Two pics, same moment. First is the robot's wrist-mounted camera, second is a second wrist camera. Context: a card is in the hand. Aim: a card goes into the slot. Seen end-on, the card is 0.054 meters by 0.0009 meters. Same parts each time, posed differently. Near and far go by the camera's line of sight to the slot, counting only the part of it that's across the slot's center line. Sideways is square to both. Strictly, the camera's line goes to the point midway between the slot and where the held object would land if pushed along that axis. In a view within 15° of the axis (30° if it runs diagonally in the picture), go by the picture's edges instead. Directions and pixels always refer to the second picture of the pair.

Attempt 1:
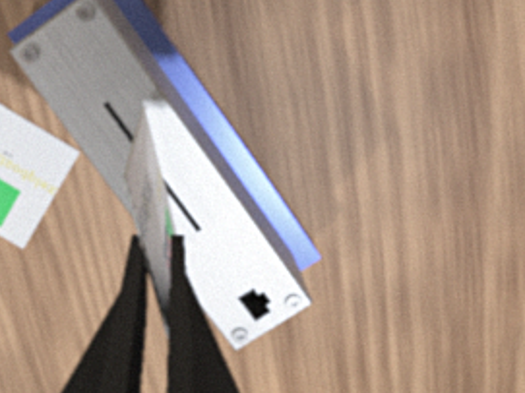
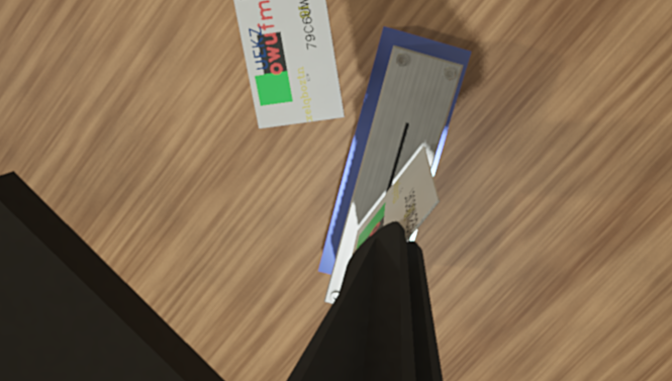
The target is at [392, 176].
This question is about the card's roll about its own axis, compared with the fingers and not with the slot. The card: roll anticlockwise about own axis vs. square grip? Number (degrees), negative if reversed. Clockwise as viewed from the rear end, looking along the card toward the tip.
14
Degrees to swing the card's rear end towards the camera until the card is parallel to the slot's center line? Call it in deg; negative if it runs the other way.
0
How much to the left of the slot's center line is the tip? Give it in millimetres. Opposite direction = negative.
0.8
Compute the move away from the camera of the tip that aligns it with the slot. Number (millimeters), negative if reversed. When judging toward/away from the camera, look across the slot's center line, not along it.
-5.5
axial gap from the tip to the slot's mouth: 4.0 mm

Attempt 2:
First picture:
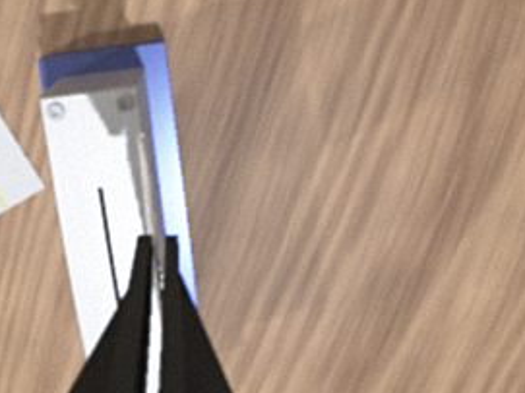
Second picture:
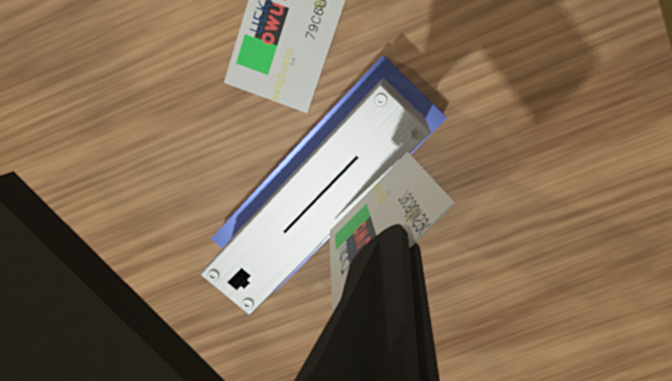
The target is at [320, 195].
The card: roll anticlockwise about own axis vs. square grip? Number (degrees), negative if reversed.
5
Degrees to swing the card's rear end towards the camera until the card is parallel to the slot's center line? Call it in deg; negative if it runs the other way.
-4
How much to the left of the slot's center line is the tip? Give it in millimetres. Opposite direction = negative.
-21.8
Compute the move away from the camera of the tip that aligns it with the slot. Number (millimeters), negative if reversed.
12.0
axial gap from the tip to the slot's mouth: 5.4 mm

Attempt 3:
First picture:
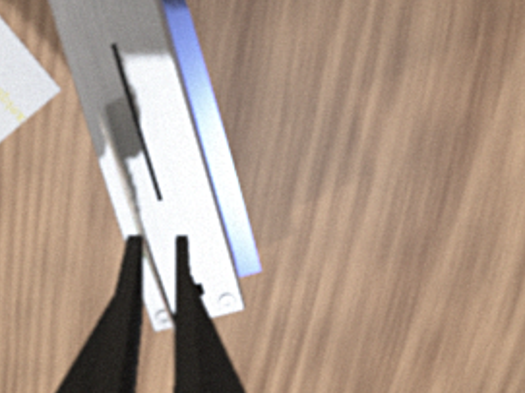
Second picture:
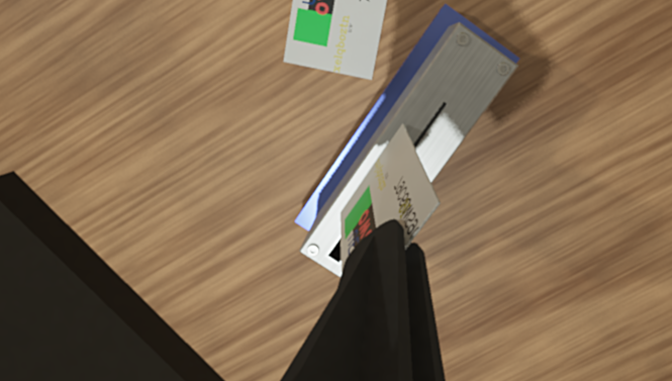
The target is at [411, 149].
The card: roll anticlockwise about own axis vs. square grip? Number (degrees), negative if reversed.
16
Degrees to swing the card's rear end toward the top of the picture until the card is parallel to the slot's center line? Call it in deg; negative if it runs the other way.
7
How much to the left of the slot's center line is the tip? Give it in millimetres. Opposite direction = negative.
19.5
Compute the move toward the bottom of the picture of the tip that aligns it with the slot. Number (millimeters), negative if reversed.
-9.3
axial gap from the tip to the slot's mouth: 1.2 mm
